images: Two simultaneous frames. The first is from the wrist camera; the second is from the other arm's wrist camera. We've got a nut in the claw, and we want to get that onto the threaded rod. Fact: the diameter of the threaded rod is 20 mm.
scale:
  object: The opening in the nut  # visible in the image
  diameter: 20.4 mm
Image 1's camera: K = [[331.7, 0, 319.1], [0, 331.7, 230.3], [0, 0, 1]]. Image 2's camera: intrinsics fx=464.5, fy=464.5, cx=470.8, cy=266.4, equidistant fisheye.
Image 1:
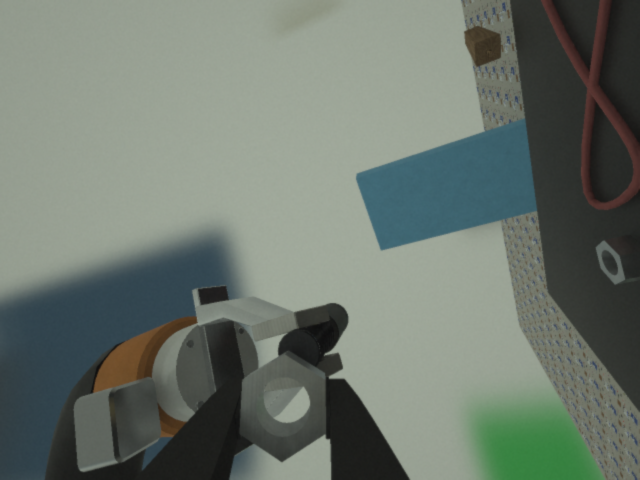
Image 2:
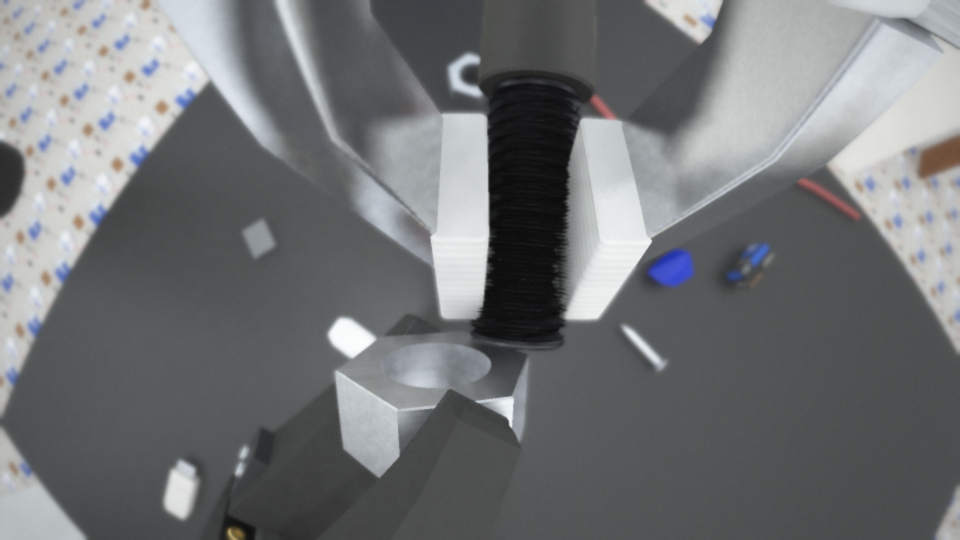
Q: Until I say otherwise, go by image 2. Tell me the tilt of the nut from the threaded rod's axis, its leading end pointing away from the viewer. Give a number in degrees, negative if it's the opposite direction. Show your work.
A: Leading end at [435, 363]
10 mm back along its center line: [436, 410]
If it were straight, that would be at [432, 413]
The difference has a component of 3.4 px away from the viewer
At about 1.76 px/mm, that's 3.4 / 1.76 = 1.9 mm
Its back end leans asin(1.9 / 10) = 11° that way, so its leading end points toward the viewer
Final answer: -11

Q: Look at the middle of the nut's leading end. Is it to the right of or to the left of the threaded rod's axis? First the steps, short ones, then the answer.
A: Leading end at [435, 363], threaded rod at [516, 341]
Gap along the axis ≈ 3.8 mm
Pushed straight on, it lands at [437, 343]
Its miss has a component of 78.8 px to the left
Scale that way ≈ 5.21 px/mm
Offset = 78.8 / 5.21 = 15.1 mm
Final answer: left

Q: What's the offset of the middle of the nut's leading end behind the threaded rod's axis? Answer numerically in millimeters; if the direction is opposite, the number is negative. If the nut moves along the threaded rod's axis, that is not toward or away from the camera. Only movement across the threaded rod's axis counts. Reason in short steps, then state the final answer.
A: Image 2: leading end at [435, 363], threaded rod at [516, 341]
Image 1: leading end at [287, 396], threaded rod at [298, 352]
Let g be the gap along the axis, d the offset away from image 2's camera, and s the offset to the right in image 2
s ≈ -15.1 mm
In image 2 it looks 5.5 mm out along the axis: 0.99 g - 0.17 d - 0.01 s = 5.5
In image 1 it looks 15.2 mm out along the axis: 0.3 g - 0.86 d - 0.41 s = 15.2
Solving: g = 3.8 mm, d = -9.1 mm
Final answer: -9.1

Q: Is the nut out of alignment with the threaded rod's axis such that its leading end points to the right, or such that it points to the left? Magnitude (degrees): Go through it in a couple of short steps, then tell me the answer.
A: Leading end at [435, 363]
10 mm back along its center line: [436, 410]
If it were straight, that would be at [432, 413]
The difference has a component of 3.2 px to the right
At about 5.24 px/mm, that's 3.2 / 5.24 = 0.6 mm
Its back end leans asin(0.6 / 10) = 3° that way, so its leading end points to the left
Final answer: left, 3°
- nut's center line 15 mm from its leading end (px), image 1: [283, 405]
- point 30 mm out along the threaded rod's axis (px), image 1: [279, 371]
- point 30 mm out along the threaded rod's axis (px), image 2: [501, 475]
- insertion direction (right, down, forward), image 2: [0.08, -1.00, -0.02]
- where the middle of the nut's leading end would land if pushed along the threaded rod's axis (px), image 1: [289, 393]

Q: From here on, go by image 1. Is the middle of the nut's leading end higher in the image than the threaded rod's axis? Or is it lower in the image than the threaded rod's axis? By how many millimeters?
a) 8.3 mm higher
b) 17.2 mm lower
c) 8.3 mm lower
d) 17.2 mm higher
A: b

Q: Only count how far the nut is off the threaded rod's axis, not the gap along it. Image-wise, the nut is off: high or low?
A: Low
